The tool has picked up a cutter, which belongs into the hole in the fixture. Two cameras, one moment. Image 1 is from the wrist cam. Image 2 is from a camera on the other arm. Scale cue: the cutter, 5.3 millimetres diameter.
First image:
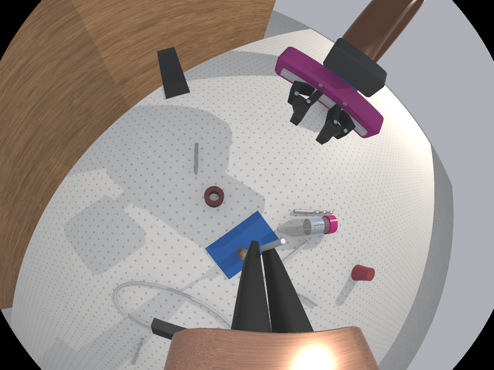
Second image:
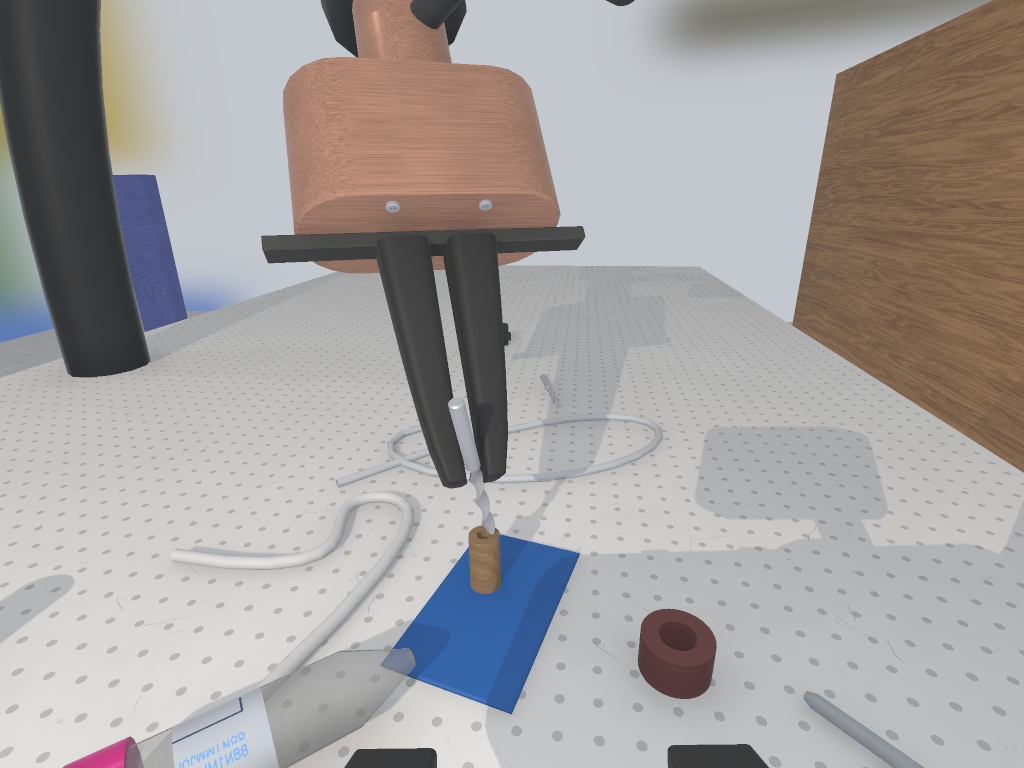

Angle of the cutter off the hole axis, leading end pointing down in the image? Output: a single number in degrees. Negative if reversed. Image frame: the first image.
13
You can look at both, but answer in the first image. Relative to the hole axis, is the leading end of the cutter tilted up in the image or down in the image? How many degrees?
down, 13°
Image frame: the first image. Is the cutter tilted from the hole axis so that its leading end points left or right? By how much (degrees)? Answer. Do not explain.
left, 16°
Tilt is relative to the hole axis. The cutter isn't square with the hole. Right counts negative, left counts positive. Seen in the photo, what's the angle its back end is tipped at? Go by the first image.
-16°
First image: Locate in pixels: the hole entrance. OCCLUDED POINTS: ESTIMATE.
(245, 255)
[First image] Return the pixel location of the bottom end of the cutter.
(243, 254)
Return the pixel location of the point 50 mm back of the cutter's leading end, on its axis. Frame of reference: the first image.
(269, 246)
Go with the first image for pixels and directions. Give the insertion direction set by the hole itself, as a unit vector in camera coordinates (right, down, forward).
[-0.19, 0.29, 0.94]
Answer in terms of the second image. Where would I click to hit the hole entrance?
(484, 534)
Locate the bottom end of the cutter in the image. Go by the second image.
(489, 529)
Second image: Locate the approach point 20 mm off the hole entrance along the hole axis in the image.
(482, 491)
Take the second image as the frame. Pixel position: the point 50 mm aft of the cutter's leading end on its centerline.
(467, 443)
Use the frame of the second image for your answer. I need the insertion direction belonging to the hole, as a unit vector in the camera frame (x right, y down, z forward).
[0.01, 0.94, 0.34]
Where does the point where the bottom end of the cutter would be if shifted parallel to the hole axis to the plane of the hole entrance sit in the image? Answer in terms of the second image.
(490, 533)
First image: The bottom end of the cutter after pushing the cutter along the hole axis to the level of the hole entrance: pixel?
(243, 254)
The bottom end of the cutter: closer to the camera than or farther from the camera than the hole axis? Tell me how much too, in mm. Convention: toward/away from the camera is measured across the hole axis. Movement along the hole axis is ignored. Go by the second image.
farther, 0.4 mm
